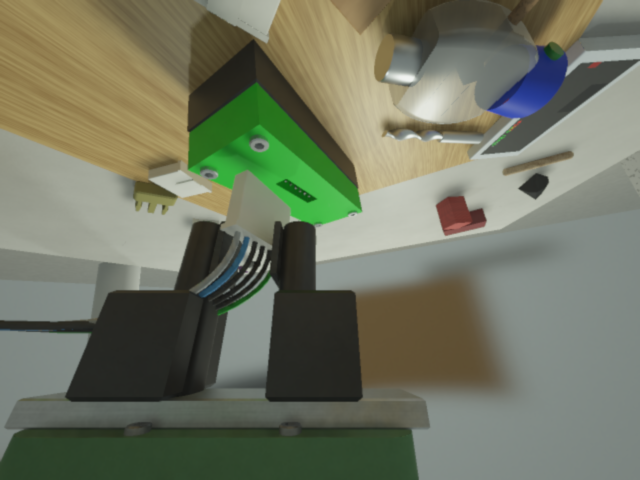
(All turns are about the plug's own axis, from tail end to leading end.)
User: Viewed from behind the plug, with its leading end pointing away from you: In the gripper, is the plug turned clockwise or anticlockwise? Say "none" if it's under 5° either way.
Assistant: anticlockwise

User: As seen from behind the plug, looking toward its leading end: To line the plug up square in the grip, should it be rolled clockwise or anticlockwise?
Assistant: clockwise

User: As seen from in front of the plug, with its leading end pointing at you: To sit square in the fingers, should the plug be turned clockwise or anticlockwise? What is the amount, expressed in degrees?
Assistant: 28° anticlockwise
